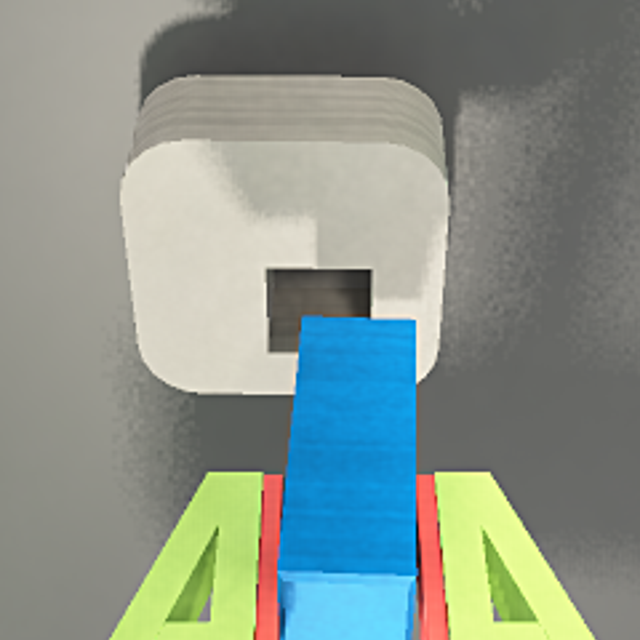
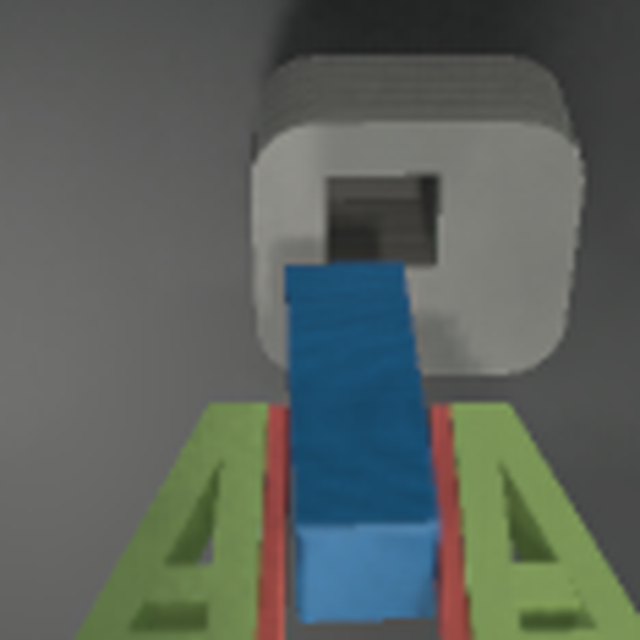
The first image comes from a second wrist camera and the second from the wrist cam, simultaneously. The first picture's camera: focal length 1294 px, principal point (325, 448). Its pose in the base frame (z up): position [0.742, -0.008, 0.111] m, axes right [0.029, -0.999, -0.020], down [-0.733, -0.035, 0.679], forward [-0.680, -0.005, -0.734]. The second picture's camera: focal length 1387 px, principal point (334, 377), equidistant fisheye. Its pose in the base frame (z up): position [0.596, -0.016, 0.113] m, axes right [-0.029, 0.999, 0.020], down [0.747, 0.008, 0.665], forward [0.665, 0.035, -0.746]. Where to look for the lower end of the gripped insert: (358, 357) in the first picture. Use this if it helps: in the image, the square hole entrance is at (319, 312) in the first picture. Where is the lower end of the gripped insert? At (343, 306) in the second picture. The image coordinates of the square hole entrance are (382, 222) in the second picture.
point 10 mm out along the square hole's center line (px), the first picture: (317, 379)
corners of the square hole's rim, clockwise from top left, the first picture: (265, 268), (373, 269), (371, 354), (268, 353)
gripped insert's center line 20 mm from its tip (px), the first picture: (350, 521)
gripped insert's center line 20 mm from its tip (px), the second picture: (358, 475)
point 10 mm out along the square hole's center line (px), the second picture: (387, 292)
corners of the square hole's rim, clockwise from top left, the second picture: (325, 175), (441, 174), (436, 267), (325, 268)
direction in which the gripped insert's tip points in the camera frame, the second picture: [-0.05, -0.65, 0.75]
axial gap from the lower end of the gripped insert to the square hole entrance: 9.3 mm
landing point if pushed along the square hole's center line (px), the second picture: (341, 241)
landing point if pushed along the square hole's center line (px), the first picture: (358, 296)
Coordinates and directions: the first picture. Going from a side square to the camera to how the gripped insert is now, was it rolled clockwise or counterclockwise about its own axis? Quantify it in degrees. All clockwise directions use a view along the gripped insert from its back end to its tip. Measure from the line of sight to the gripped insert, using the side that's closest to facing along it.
1.1 degrees counterclockwise
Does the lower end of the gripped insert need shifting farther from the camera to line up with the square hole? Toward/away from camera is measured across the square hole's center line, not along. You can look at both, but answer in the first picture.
yes
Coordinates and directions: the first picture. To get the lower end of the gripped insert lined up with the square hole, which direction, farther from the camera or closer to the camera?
farther
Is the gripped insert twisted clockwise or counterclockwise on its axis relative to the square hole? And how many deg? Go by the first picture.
0.0 degrees
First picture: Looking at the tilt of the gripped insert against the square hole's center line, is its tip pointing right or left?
right
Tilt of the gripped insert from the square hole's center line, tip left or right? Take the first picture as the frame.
right
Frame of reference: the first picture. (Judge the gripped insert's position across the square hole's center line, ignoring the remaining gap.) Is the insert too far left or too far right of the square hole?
right
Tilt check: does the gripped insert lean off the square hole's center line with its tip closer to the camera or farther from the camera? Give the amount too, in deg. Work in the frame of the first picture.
0.8 degrees closer
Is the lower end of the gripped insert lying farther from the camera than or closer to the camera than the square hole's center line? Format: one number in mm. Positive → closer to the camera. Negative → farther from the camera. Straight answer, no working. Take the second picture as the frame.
-1.7
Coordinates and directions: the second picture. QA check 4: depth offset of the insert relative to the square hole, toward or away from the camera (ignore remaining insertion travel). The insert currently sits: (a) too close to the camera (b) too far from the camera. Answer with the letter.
b
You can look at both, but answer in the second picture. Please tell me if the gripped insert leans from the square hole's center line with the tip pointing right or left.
left
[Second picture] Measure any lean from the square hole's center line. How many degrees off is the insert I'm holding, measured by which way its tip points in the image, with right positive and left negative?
-1.7°
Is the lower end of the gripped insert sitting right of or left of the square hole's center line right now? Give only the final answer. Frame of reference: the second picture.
left
